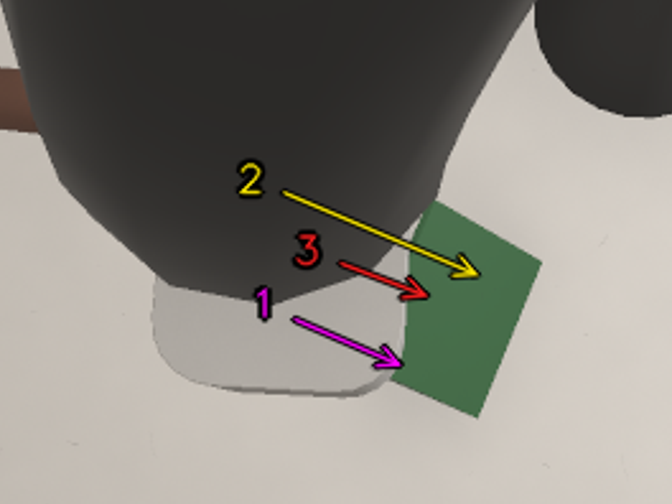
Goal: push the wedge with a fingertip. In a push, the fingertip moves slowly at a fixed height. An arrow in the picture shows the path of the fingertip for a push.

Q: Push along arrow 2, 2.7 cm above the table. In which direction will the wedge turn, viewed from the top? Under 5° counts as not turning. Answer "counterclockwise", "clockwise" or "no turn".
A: clockwise
